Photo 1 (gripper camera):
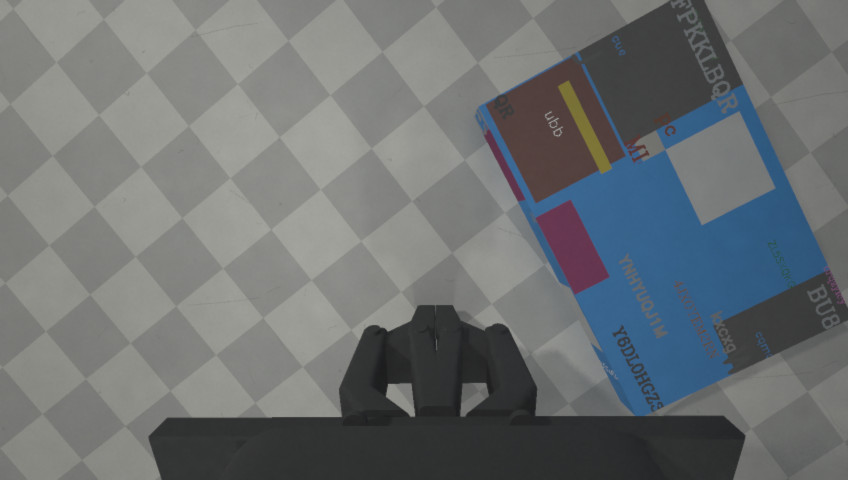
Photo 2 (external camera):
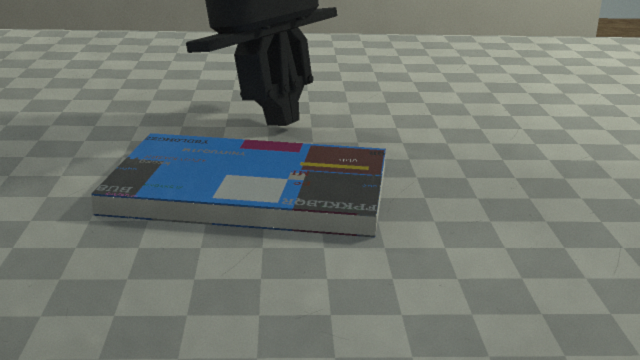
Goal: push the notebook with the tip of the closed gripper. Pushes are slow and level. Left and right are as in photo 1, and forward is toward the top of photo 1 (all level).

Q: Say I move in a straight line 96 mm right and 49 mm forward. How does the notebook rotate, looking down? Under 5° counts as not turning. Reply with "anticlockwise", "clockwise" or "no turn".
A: no turn
